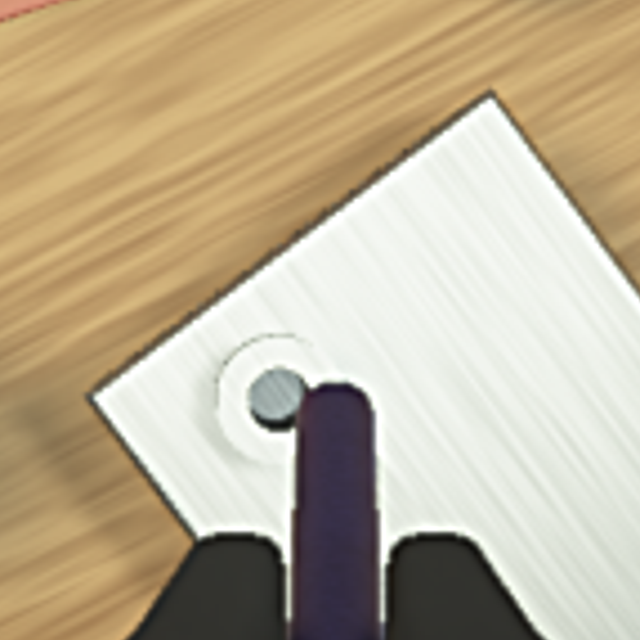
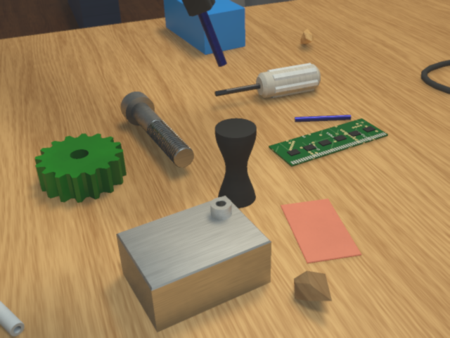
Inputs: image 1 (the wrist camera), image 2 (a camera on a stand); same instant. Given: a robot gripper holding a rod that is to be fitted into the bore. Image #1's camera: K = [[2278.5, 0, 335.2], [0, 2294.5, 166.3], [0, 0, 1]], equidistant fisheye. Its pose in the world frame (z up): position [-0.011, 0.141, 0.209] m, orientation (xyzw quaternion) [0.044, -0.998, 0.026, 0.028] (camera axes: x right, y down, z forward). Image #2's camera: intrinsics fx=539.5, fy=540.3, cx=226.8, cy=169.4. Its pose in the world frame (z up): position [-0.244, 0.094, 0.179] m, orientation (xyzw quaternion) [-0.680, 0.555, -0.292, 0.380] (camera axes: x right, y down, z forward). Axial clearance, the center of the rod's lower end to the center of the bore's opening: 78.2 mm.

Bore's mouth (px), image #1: (280, 400)
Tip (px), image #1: (335, 416)
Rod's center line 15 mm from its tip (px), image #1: (335, 543)
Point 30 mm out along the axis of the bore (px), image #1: (293, 422)
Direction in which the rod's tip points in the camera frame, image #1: [0.00, -0.30, 0.95]
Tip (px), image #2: (222, 64)
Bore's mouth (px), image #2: (220, 203)
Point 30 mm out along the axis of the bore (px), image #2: (219, 155)
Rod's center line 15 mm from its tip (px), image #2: (210, 33)
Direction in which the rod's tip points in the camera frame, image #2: [0.36, 0.83, 0.42]
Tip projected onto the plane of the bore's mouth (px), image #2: (227, 204)
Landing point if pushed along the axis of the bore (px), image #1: (283, 363)
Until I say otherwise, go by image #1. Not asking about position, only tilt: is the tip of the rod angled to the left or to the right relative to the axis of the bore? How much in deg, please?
Right, 3°
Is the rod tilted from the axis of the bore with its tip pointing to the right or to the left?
Right
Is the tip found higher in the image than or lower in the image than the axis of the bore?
Higher
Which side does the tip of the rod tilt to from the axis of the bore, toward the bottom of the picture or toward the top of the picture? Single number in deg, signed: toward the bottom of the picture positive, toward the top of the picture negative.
-20
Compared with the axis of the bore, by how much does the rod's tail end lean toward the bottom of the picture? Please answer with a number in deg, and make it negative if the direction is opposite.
+20
